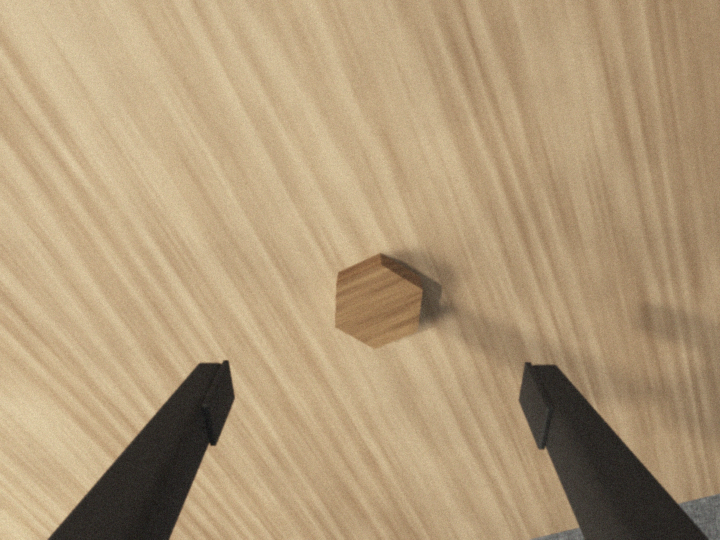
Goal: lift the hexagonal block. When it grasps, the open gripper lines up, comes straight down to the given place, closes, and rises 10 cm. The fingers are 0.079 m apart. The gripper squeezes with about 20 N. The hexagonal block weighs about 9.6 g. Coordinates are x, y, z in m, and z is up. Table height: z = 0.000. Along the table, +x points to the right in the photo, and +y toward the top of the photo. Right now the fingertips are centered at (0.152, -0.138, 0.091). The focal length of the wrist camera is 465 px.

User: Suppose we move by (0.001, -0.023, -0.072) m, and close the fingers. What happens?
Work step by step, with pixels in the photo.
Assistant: Open fingertips: (285, 316) and (467, 316)
Their height above the table: 0.019 m
Way in: clear.
Between the pads: nothing. They close 0.006 m short of it.
Answer: The fingers miss it, and close on air.
